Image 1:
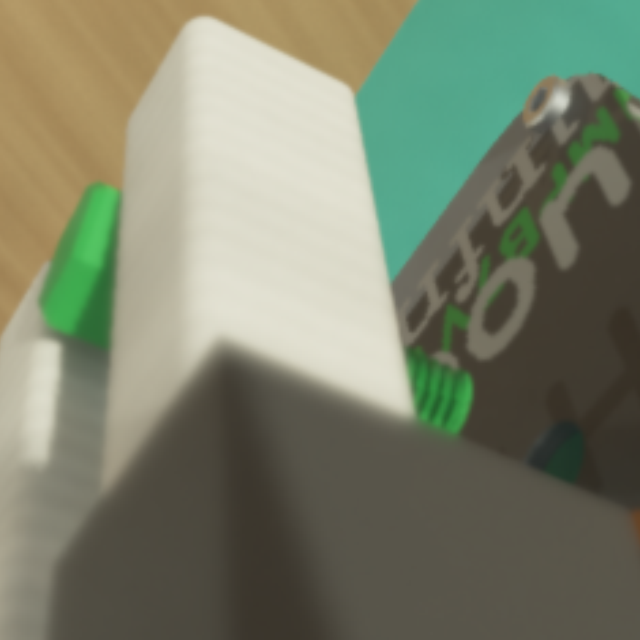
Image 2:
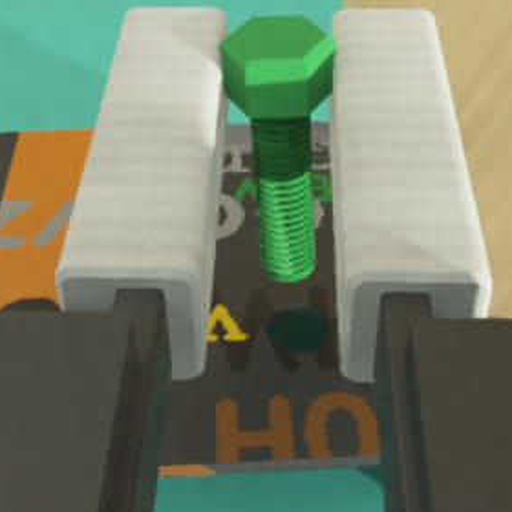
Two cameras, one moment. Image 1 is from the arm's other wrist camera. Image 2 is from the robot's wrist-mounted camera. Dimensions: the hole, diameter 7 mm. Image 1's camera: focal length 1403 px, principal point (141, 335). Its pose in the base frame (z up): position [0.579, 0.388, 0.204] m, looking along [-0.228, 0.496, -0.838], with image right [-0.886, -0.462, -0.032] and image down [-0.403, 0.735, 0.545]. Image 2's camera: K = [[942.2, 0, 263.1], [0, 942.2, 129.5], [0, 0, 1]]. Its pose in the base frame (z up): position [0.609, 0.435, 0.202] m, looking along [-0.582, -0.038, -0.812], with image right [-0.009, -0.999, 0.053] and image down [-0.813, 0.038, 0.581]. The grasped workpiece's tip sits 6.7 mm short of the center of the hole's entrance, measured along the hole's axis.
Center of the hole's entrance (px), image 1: (549, 469)
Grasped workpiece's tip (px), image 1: (448, 412)
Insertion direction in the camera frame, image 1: [0.89, 0.40, 0.23]
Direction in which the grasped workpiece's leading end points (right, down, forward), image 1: [0.90, 0.38, 0.19]
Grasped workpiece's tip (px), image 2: (288, 264)
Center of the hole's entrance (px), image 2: (298, 328)
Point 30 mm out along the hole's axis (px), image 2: (302, 101)
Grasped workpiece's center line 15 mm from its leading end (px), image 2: (282, 152)
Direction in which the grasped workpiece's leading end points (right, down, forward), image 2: [0.05, 0.82, 0.57]
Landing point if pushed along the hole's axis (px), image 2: (287, 307)
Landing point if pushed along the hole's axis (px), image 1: (531, 450)
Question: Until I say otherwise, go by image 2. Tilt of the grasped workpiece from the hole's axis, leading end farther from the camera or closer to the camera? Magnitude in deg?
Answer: 1° closer
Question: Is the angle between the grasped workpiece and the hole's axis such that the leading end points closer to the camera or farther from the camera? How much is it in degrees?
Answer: 1° closer
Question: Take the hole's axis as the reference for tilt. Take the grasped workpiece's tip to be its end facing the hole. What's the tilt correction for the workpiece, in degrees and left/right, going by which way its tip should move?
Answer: 3° left
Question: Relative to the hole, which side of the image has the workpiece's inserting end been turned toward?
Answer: Right
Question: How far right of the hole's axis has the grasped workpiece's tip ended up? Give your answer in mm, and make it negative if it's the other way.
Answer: -1
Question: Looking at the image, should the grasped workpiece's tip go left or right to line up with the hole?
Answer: Right
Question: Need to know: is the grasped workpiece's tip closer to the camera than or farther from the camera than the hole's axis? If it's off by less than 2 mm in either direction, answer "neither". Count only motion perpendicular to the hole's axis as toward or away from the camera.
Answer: Farther
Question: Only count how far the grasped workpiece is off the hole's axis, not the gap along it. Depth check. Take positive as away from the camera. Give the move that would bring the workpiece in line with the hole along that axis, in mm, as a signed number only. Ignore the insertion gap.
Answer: -3
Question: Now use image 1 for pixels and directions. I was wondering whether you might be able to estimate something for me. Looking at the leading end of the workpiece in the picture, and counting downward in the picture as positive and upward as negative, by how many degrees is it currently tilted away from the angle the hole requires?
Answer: -2°
